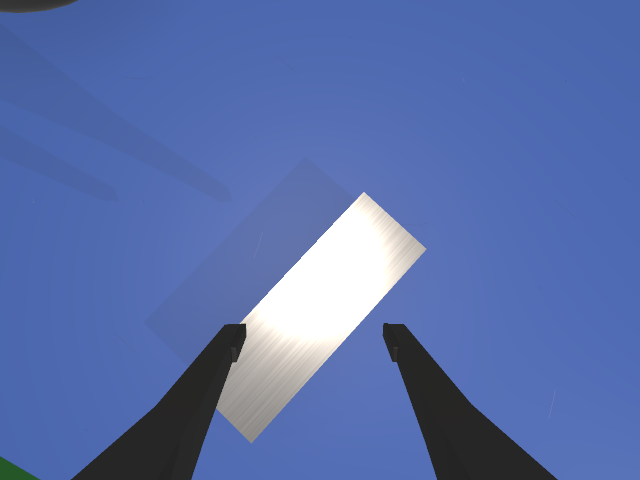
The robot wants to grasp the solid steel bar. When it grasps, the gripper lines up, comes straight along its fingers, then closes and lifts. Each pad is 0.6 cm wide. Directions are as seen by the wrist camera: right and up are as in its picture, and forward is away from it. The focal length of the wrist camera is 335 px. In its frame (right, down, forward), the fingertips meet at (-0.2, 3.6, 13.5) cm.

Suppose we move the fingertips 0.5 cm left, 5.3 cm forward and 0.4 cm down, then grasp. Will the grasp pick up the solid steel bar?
No.
